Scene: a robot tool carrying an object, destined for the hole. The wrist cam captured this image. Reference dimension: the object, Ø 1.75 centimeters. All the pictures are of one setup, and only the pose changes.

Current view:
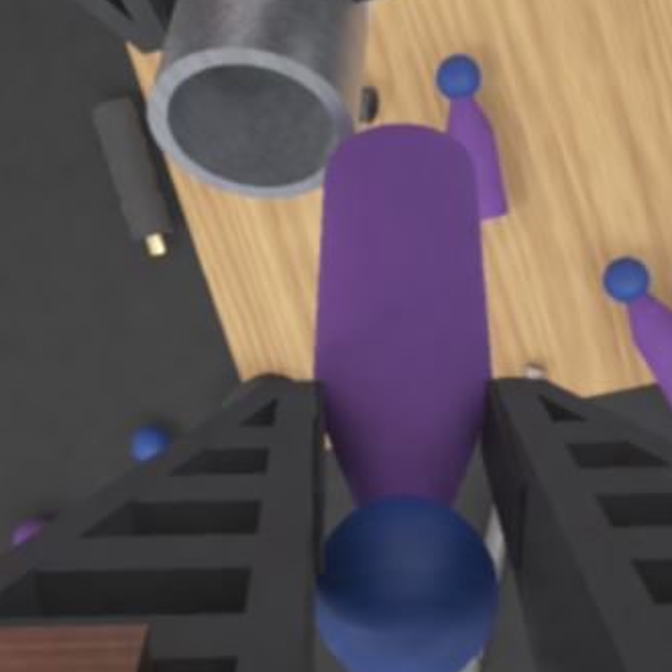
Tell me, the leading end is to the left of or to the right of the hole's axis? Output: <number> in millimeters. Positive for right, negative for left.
+17.5
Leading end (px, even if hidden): [399, 178]
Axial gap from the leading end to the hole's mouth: 2.7 mm

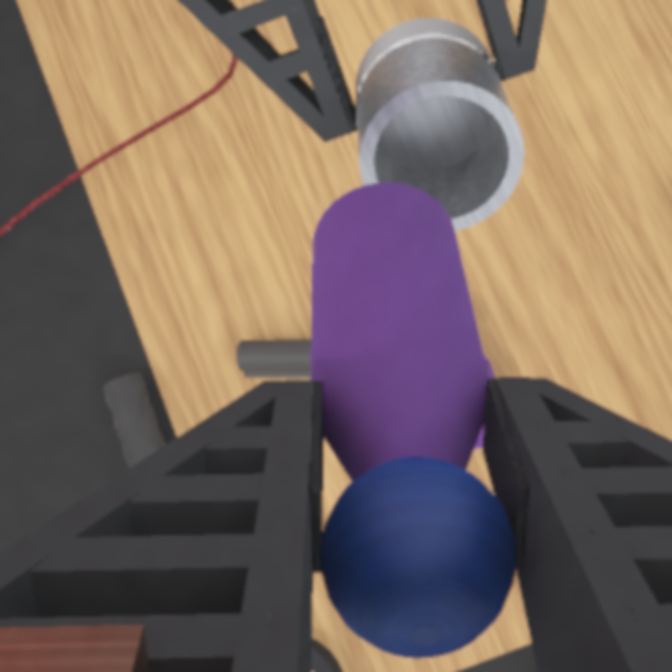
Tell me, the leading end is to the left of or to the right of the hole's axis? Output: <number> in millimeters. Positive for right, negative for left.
-9.2
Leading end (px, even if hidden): [384, 245]
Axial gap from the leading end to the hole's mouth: 25.0 mm

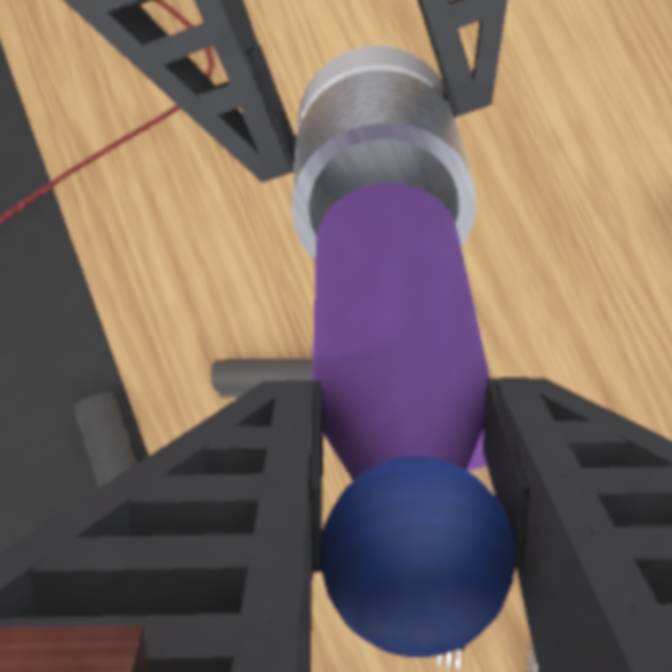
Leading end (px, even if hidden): [387, 246]
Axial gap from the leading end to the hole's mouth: 8.6 mm
